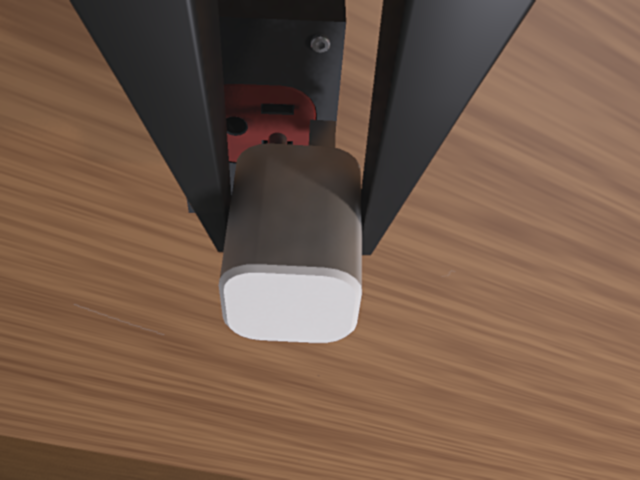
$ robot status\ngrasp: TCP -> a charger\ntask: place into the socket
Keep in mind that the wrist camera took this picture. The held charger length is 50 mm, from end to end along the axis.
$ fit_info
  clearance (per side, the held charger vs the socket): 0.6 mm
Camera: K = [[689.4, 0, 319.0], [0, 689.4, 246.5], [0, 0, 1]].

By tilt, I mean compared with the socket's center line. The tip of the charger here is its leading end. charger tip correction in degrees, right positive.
-2
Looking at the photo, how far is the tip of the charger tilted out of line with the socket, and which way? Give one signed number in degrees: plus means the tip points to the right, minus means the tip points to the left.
2°
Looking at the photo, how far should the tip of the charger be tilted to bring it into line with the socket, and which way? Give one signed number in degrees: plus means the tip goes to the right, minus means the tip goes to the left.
-2°
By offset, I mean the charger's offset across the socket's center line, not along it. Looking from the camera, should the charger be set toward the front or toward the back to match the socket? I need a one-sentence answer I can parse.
It should be set toward the back.
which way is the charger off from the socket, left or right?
right
